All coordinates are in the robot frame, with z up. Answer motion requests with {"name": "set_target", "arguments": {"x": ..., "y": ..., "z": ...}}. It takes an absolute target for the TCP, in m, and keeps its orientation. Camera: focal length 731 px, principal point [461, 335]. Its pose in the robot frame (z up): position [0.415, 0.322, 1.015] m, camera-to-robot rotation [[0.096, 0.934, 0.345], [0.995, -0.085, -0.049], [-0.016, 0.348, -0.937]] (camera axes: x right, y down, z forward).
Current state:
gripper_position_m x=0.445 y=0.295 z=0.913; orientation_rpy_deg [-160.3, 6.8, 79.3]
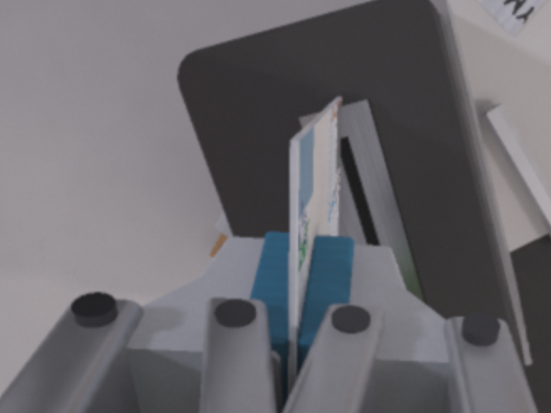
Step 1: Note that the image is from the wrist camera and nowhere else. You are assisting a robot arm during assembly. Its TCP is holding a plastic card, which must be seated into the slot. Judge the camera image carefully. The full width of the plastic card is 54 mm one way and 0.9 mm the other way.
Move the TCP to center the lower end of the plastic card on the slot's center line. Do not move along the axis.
{"name": "set_target", "arguments": {"x": 0.455, "y": 0.303, "z": 0.913}}
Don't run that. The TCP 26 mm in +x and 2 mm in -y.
{"name": "set_target", "arguments": {"x": 0.471, "y": 0.293, "z": 0.913}}
